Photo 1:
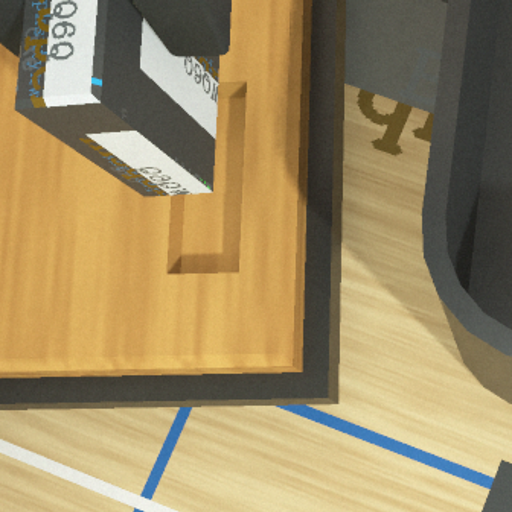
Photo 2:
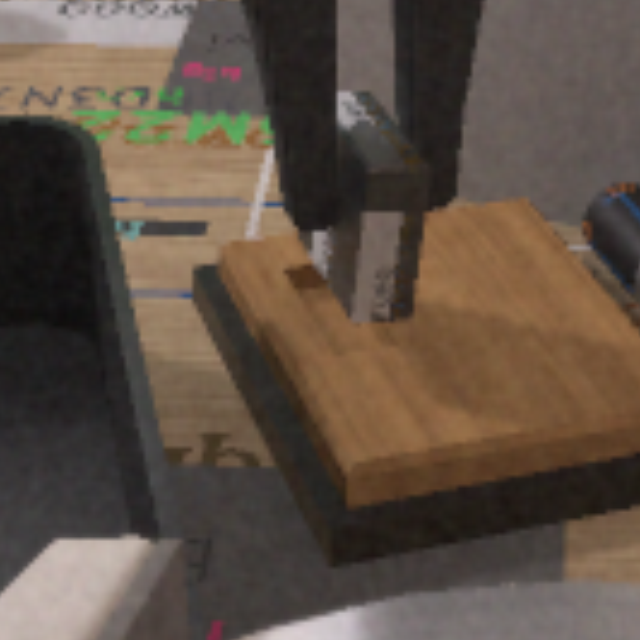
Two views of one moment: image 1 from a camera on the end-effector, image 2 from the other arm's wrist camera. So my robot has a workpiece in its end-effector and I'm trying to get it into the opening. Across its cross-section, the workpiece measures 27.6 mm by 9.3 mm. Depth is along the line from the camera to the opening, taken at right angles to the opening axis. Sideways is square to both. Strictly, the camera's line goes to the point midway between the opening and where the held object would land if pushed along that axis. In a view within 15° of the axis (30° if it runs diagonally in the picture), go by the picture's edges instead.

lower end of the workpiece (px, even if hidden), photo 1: [186, 96]
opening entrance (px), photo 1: [207, 175]
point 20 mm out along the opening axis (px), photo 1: [143, 107]
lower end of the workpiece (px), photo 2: [352, 280]
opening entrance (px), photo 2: [338, 305]
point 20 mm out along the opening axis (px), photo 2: [338, 191]
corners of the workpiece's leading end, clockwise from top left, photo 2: [302, 242], [351, 239], [405, 320], [353, 324]
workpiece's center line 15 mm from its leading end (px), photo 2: [363, 190]
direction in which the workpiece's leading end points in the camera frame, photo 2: [-0.15, 0.81, 0.57]
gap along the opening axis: 8.5 mm
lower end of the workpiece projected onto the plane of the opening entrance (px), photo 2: [352, 329]
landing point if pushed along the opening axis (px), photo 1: [210, 126]

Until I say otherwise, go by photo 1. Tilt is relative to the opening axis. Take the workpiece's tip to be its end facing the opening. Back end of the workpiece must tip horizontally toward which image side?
Right

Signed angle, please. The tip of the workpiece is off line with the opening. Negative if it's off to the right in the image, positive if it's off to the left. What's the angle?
-5°

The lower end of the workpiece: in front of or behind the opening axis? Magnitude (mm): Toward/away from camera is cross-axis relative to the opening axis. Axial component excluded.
5.6 mm behind

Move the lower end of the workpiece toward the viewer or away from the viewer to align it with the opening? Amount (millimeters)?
5.6 mm toward
